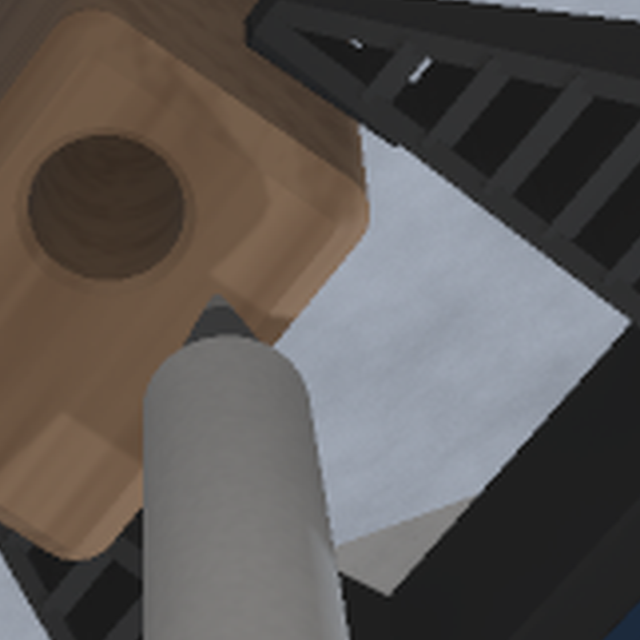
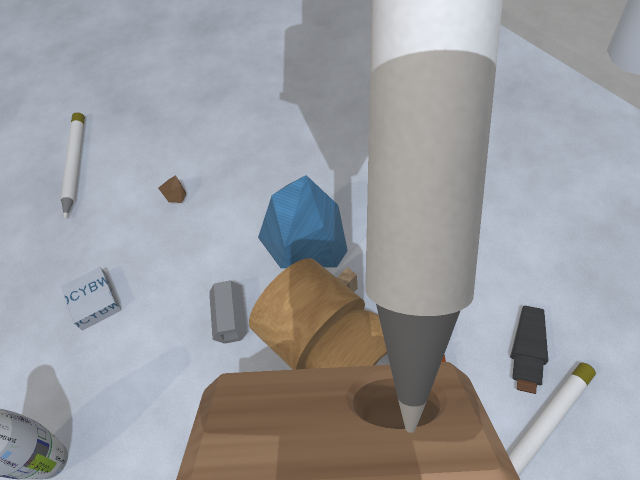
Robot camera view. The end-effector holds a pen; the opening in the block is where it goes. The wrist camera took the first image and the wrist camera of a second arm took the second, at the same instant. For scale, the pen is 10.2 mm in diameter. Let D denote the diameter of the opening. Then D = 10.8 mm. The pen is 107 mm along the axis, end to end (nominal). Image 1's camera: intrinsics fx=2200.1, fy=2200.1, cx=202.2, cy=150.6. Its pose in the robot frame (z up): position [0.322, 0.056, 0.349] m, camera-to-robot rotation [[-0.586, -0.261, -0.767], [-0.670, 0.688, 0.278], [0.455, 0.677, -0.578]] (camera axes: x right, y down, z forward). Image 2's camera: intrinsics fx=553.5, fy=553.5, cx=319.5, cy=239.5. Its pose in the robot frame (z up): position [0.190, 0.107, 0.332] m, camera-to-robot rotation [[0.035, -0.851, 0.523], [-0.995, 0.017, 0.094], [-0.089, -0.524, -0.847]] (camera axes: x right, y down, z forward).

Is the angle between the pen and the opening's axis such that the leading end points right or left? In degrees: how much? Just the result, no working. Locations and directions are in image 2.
2.4° left
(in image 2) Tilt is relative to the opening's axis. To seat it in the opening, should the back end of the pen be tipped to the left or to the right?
left
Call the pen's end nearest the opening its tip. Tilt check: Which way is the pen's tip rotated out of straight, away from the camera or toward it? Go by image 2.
The tip is rotated 1.9° away from the camera.
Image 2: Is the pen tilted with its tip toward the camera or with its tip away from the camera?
It's tilted 1.9° with its tip away from the camera.
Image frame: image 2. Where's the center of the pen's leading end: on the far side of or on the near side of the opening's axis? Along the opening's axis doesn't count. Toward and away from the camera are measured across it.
Near side
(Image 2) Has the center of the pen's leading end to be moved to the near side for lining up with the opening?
No
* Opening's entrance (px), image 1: (105, 213)
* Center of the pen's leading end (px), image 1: (217, 301)
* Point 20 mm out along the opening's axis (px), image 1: (82, 340)
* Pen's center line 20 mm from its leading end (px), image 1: (228, 440)
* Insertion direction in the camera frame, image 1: [0.03, -0.35, 0.94]
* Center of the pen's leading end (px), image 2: (410, 429)
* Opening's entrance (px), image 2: (396, 396)
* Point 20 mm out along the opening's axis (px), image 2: (395, 244)
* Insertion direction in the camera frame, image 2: [0.05, 0.95, 0.32]
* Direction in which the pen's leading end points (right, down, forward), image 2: [0.01, 0.94, 0.35]
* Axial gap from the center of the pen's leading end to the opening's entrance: 2.3 mm
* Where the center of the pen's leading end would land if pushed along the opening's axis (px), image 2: (410, 447)
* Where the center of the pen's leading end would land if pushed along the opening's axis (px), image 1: (217, 287)
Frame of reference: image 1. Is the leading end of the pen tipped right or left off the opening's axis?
Left
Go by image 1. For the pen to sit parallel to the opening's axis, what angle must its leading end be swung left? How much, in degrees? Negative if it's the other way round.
-3.0
